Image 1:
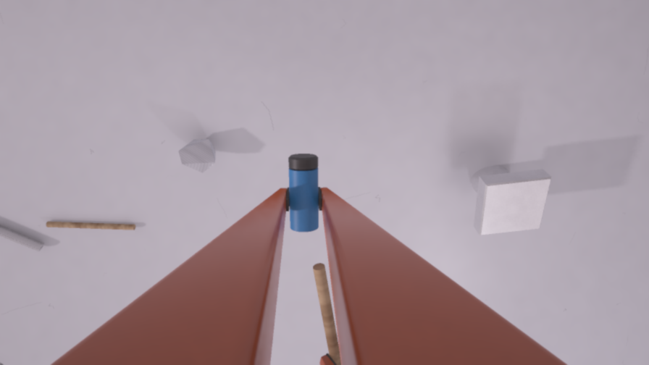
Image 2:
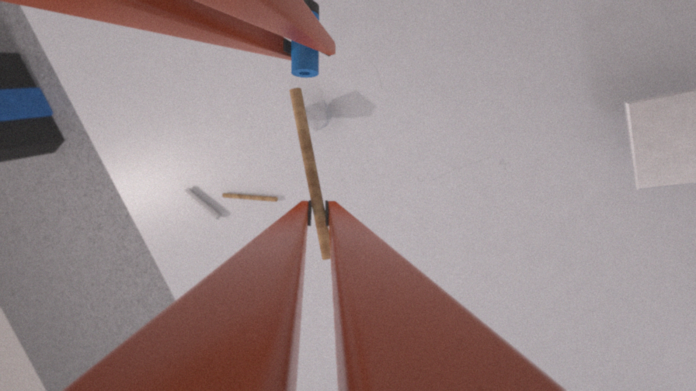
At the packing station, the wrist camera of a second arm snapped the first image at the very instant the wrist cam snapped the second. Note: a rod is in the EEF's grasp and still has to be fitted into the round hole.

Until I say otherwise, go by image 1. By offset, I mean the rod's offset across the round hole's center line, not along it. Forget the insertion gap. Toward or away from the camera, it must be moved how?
Away from the camera
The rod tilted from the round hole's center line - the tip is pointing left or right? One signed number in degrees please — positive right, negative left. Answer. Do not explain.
-9
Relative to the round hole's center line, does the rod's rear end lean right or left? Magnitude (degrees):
Right, 9 deg
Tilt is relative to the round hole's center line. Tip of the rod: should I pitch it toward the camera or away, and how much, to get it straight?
Away, 8°
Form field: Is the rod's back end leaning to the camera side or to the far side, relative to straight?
The back end leans 8° to the far side.
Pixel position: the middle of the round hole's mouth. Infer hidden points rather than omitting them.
(304, 227)
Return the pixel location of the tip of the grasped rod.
(318, 266)
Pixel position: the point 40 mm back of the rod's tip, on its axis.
(333, 346)
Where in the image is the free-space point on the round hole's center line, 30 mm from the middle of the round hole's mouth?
(305, 293)
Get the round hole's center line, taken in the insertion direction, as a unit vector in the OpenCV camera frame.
[0.00, -0.97, -0.24]
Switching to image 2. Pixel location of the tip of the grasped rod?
(295, 89)
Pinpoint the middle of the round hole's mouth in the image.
(304, 73)
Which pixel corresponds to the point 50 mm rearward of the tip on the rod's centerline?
(319, 216)
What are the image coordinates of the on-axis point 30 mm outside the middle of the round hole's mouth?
(304, 144)
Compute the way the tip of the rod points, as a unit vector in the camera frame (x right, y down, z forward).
[-0.19, -0.98, -0.02]
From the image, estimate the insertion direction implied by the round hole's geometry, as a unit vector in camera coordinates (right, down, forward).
[0.01, -1.00, 0.02]
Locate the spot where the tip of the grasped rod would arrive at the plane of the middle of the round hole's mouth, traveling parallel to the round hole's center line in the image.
(295, 61)
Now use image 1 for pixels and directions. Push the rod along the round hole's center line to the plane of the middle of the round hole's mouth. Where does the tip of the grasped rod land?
(318, 239)
